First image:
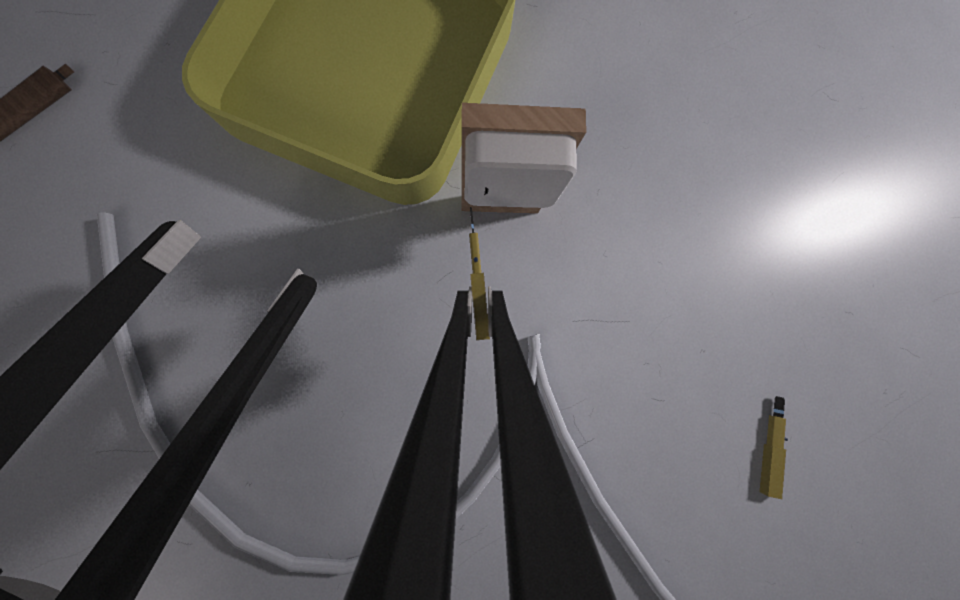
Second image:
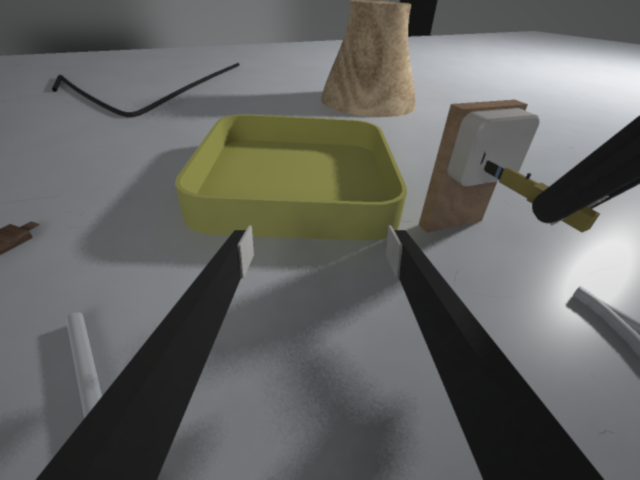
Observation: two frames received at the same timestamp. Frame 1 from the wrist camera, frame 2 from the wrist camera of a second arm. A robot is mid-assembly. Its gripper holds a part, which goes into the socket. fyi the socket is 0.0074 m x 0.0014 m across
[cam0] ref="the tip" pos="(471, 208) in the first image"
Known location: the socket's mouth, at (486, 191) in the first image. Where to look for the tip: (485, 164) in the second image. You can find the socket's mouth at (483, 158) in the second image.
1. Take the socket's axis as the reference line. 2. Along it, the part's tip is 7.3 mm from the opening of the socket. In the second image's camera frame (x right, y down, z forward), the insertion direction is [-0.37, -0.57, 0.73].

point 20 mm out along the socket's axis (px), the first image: (486, 243)
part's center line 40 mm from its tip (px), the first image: (481, 317)
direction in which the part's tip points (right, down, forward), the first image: [-0.09, -0.99, 0.08]
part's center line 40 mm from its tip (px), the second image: (570, 211)
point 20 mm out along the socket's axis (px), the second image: (516, 177)
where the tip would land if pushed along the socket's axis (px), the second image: (474, 158)
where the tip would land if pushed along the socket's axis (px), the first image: (471, 189)
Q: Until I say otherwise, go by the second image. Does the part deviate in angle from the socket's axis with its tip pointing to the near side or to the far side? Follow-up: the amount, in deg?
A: near side, 6°
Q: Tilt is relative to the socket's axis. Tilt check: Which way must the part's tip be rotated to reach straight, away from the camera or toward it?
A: The tip must be rotated 6° away from the camera.
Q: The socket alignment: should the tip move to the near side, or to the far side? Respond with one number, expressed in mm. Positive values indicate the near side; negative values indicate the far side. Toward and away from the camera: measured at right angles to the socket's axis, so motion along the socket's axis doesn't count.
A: -5.4
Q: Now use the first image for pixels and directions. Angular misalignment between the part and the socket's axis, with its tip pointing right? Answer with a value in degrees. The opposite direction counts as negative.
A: -6
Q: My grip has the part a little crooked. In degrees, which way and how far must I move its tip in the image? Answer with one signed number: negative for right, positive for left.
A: -6°
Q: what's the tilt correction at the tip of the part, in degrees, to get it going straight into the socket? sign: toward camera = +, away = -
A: -3°
